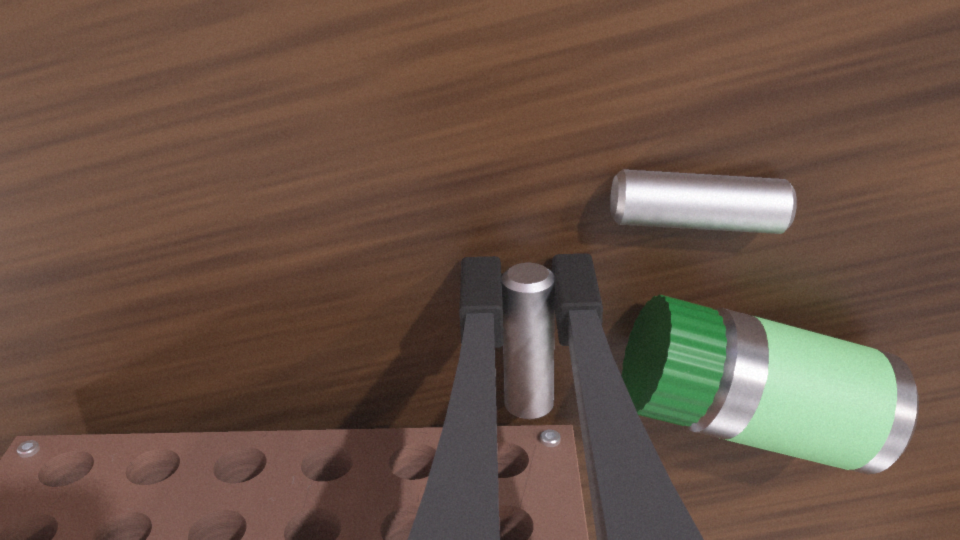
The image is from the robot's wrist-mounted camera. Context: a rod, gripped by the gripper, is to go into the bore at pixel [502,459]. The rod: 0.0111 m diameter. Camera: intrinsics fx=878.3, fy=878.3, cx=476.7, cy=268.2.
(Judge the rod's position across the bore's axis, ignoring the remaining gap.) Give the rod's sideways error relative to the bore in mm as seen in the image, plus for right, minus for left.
+6 mm
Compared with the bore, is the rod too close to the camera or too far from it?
Too far
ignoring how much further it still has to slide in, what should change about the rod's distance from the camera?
make it closer
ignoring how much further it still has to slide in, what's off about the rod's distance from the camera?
it's too far
